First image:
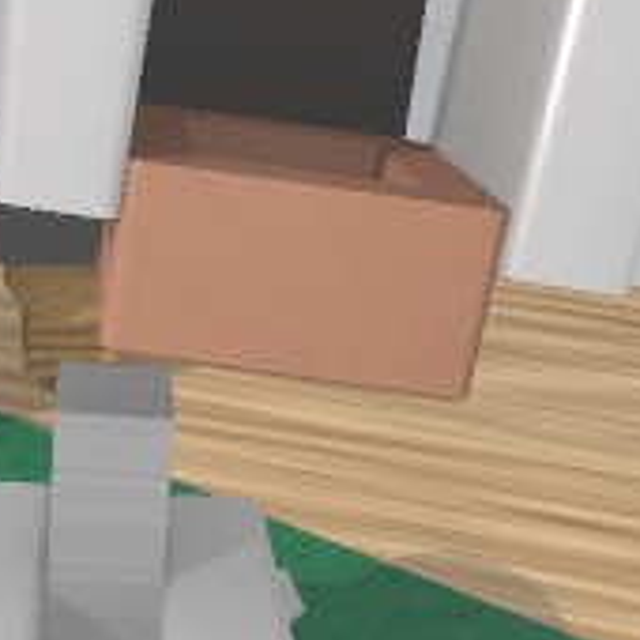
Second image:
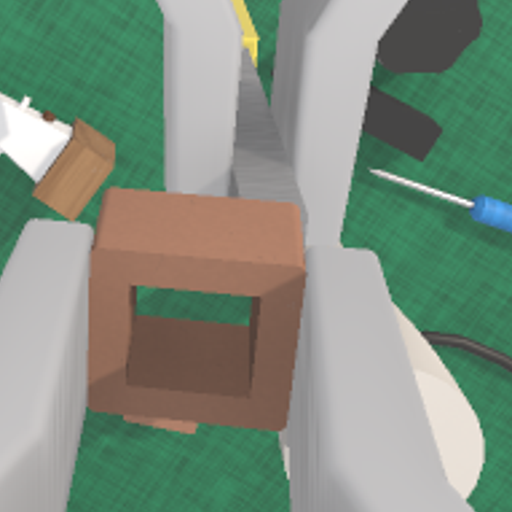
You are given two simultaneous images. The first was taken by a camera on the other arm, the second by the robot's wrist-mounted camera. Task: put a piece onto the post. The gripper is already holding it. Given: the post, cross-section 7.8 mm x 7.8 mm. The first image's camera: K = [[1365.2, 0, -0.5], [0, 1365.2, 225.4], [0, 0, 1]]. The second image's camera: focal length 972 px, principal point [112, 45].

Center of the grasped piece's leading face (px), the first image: [262, 320]
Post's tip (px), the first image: [114, 388]
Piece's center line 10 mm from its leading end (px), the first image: [289, 176]
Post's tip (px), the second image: [273, 242]
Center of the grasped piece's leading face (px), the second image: [195, 273]
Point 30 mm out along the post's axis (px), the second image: [319, 409]
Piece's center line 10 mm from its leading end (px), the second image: [191, 331]
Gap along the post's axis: 4.8 mm
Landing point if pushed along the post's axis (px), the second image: [192, 252]
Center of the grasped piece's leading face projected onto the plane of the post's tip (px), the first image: [256, 385]

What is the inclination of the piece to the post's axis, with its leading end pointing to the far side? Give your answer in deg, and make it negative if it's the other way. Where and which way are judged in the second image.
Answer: -4.1

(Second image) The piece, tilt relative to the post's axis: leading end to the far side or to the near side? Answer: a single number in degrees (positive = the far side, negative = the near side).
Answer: -4.1

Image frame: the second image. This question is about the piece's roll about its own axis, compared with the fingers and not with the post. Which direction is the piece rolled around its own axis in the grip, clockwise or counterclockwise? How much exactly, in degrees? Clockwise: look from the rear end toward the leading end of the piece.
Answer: 0.0°

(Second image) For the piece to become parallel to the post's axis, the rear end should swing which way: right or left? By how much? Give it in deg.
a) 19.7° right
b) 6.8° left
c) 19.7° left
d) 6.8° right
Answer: d

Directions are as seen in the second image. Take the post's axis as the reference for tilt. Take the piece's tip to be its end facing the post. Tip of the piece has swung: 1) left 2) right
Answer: 2

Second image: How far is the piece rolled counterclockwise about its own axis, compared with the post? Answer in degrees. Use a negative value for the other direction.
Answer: 0.0

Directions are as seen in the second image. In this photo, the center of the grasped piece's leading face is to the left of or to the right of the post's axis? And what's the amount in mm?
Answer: Left, 9.8 mm

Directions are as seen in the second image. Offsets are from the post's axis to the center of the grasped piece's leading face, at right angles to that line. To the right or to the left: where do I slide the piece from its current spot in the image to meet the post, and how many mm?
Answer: To the right, 9.8 mm

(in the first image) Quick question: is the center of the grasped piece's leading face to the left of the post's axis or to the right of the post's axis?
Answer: Right

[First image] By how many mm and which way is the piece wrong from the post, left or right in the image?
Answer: 9.5 mm right
